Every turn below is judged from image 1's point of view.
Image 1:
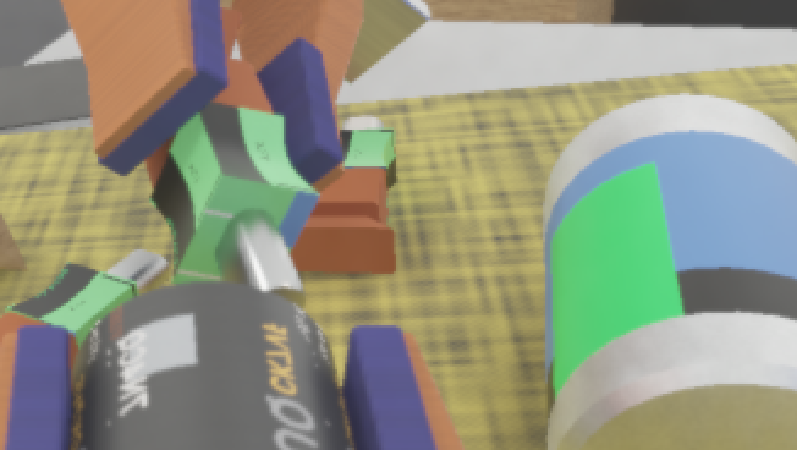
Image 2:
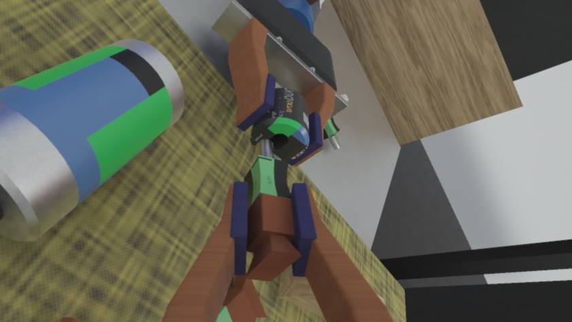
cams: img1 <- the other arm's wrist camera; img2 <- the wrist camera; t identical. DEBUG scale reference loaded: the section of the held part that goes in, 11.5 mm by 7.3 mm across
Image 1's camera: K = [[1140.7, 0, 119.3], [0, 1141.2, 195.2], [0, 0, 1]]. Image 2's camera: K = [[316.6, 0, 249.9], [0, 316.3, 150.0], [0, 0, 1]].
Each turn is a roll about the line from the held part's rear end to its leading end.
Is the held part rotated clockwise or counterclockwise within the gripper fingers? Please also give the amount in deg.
Counterclockwise, 19°

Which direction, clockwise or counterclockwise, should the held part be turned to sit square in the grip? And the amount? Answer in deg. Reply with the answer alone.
Clockwise, 19°

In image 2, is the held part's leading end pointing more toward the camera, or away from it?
Away
